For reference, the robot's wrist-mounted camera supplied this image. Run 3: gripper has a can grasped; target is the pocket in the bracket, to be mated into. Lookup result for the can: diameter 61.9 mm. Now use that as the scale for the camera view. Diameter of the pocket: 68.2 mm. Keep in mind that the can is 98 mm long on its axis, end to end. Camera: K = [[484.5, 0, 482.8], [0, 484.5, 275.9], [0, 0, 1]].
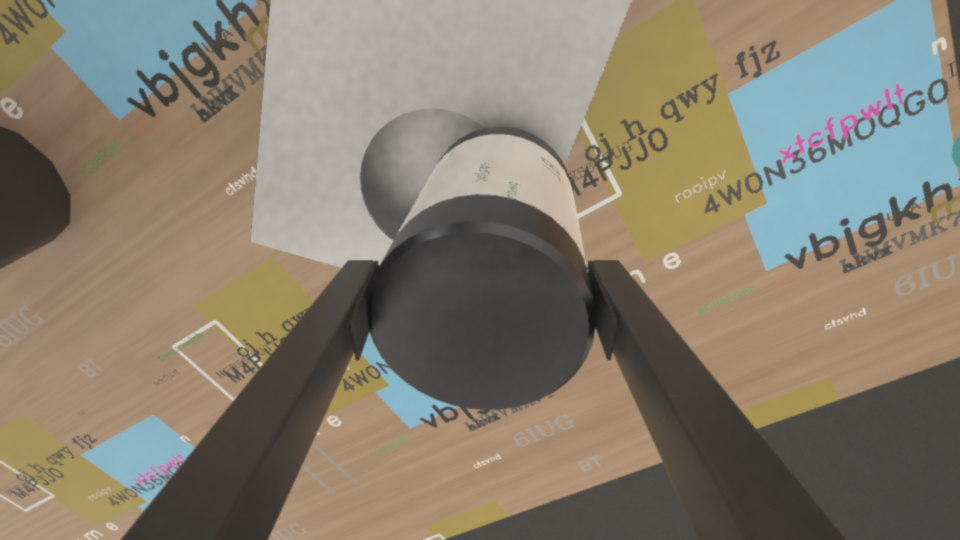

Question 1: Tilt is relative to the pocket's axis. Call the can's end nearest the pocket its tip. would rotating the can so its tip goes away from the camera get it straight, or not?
yes

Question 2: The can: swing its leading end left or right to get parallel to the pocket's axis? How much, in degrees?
3.0° left

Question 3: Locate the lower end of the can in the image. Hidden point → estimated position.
[500, 196]

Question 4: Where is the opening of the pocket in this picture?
[436, 188]

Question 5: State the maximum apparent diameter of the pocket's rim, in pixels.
155

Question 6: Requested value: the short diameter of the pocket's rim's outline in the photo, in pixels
145

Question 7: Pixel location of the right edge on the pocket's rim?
[511, 202]

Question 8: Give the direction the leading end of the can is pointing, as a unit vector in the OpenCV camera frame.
[0.09, -0.50, 0.86]

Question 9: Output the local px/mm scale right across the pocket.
2.3

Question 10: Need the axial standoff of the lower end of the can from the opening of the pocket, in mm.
2.8

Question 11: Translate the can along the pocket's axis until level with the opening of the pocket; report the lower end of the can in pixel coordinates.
[500, 194]

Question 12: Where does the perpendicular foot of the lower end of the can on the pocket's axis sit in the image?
[435, 190]
